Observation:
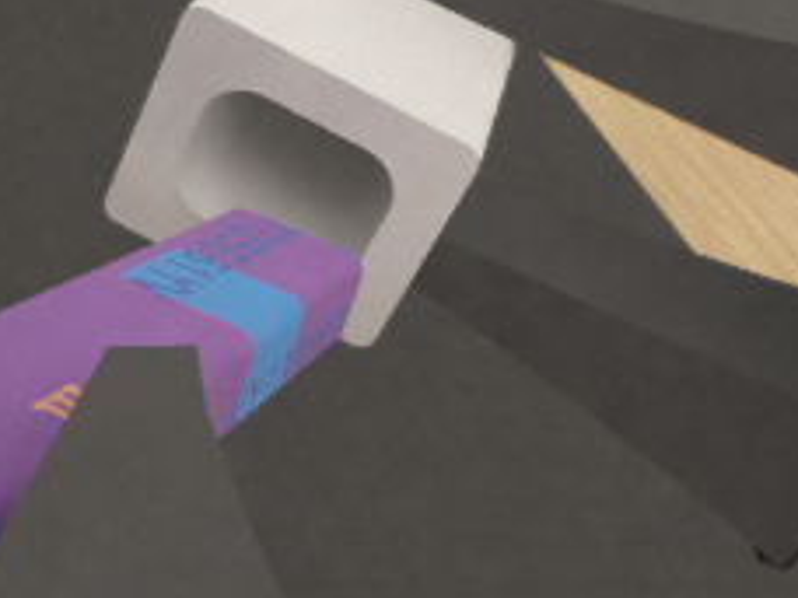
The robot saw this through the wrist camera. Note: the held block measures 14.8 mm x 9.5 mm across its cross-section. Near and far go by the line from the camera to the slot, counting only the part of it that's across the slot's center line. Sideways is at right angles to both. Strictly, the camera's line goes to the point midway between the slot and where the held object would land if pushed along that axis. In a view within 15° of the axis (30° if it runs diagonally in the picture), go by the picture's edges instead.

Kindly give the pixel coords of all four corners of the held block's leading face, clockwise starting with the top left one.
[235, 210], [361, 262], [334, 337], [212, 285]
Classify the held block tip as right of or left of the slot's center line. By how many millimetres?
right, 4.2 mm
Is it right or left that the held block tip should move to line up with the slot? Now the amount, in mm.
left, 4.2 mm
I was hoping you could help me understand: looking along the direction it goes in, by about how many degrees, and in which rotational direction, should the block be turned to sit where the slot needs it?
10° clockwise
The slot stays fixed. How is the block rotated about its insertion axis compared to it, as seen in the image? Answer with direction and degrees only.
counterclockwise 10 degrees
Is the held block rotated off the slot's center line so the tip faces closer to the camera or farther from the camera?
farther
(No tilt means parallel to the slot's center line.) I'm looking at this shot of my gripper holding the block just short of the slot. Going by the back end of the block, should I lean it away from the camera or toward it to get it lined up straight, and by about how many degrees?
Away from the camera, 14°
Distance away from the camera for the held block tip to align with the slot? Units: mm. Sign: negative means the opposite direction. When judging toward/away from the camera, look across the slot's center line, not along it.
-2.6
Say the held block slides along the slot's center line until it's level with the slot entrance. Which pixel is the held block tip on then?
[309, 223]
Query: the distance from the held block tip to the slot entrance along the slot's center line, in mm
10.4 mm
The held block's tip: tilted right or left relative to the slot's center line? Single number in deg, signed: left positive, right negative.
-12
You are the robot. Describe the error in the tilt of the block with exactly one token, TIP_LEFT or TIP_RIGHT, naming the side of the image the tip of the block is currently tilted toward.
TIP_RIGHT
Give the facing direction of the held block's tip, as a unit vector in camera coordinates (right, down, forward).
[0.33, -0.22, 0.92]
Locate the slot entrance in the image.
[283, 185]
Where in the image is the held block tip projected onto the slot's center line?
[256, 233]
